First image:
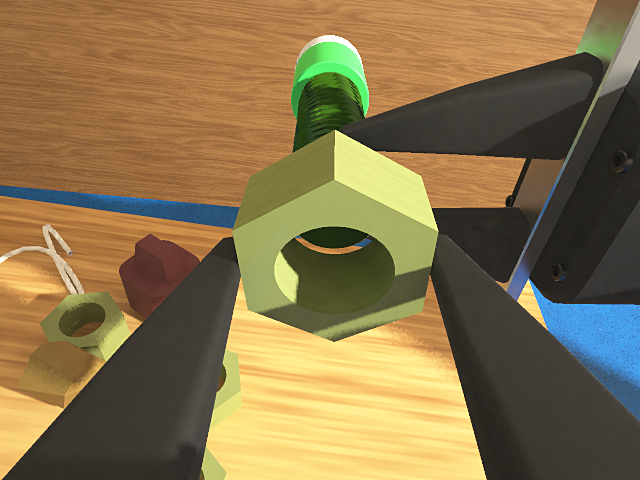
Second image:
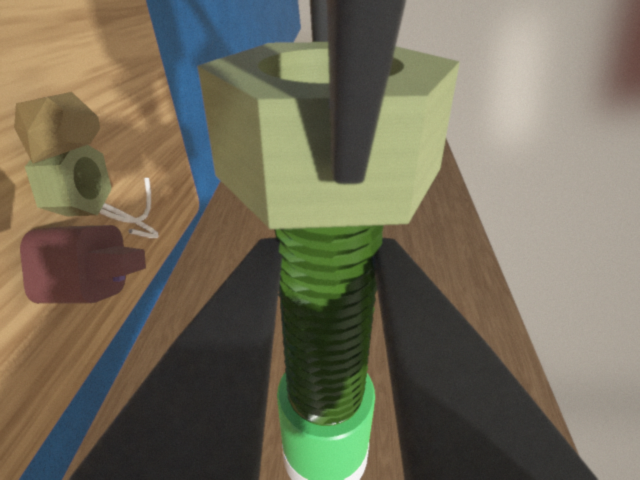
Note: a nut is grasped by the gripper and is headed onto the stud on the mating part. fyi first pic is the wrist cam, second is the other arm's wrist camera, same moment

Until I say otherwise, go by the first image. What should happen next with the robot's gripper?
It's lined up and straight, so guide it straight on.
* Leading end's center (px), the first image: (334, 215)
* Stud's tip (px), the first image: (334, 214)
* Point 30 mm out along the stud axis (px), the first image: (338, 307)
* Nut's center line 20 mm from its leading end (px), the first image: (334, 273)
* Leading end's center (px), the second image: (329, 173)
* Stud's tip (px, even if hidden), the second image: (328, 176)
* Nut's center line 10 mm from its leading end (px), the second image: (330, 123)
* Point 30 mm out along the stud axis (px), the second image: (331, 3)
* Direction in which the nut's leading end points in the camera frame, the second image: [0.00, 0.81, 0.58]
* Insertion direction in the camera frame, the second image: [0.00, 0.80, 0.60]
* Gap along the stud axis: 1 mm
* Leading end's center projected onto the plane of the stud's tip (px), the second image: (329, 176)
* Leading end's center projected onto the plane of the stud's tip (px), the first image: (334, 214)
